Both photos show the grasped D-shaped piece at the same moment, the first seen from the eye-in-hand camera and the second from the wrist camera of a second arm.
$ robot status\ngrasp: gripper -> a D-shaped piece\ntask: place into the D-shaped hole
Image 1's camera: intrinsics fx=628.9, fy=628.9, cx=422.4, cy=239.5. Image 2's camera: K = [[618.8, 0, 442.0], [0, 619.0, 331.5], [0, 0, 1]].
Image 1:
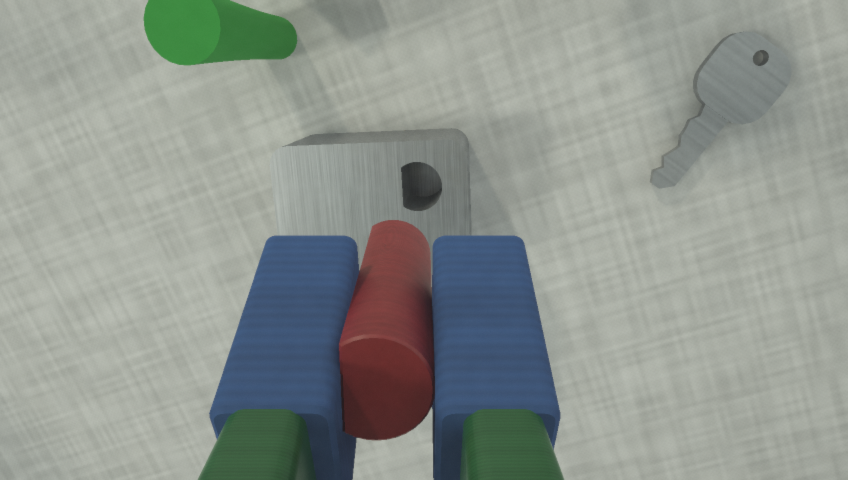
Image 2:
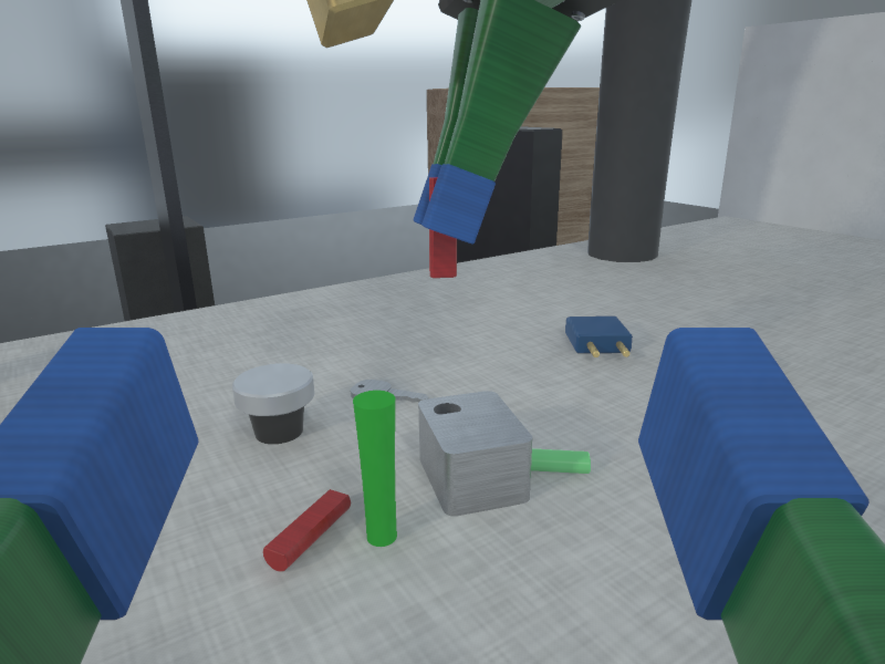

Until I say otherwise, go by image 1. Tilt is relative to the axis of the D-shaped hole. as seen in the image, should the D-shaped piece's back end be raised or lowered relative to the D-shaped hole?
it should be raised.
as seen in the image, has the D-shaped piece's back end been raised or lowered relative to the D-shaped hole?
it's been lowered.
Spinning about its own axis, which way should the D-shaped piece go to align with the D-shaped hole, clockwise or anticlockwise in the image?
It should go anticlockwise.
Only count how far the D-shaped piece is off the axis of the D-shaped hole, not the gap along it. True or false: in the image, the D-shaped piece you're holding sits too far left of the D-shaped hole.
False
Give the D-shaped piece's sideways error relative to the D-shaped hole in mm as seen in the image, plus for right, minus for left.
+2 mm
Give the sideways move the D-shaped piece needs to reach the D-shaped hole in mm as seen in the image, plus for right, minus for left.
-2 mm
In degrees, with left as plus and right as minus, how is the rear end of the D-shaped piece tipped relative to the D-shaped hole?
-5°
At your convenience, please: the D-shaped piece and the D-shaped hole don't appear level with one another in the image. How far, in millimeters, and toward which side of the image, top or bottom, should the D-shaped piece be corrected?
Toward the bottom, 1 mm
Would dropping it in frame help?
Yes
